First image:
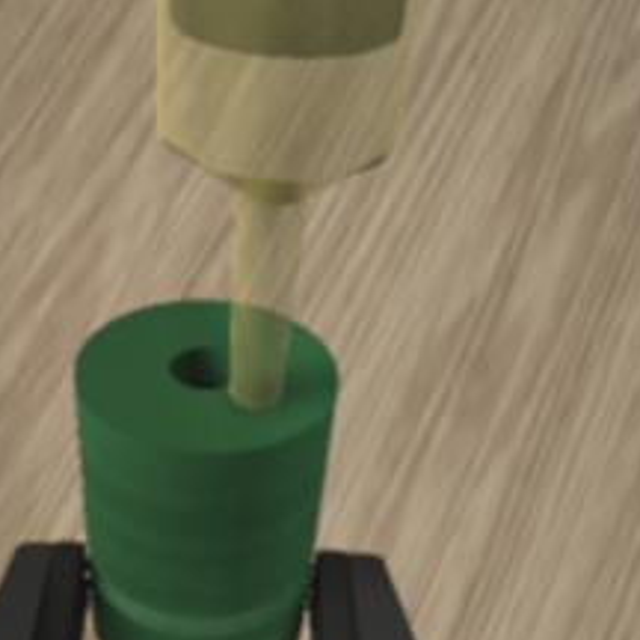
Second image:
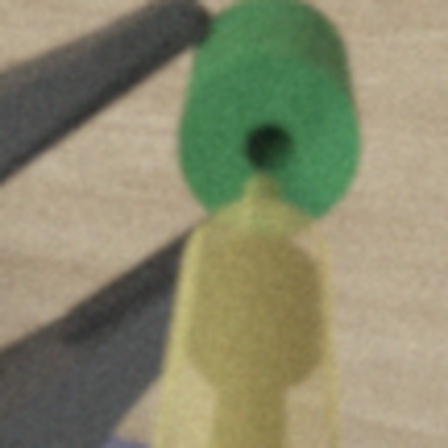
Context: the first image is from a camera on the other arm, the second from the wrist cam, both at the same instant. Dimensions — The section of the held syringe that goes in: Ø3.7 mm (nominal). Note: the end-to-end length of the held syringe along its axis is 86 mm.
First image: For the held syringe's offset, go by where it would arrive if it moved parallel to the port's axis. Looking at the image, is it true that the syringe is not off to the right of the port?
No
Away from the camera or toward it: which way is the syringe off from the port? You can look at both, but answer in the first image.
toward
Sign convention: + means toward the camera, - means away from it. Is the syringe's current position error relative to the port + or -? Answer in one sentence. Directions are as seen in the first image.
The error is +.
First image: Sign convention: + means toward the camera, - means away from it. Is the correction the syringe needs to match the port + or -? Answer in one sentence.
The correction is -.
